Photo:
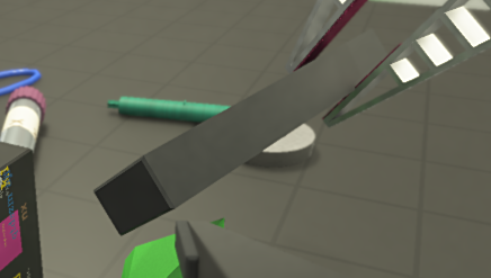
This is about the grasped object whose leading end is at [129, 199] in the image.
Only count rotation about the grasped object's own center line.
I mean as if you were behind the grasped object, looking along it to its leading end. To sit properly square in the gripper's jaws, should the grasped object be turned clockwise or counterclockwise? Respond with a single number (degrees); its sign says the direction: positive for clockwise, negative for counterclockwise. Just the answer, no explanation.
+12

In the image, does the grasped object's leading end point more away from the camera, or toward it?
toward

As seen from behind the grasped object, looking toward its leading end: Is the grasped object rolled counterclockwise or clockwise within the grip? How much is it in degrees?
counterclockwise, 12°
